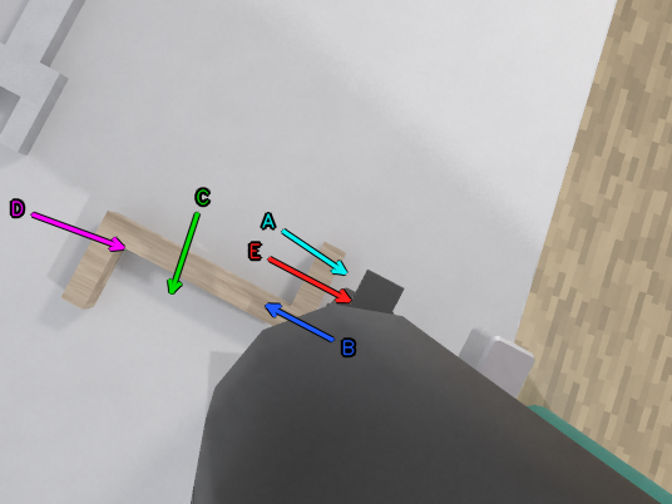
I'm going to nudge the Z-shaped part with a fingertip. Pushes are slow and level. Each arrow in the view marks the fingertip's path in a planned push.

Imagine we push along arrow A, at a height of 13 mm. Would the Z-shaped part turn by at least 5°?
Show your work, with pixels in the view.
The push goes from (283, 231) to (344, 272).
In the view, it goes mostly right.
The center of mass is at (206, 274).
The push's line passes above the center of mass.
Pushing right, above the center of mass, turns it clockwise.
Answer: Yes
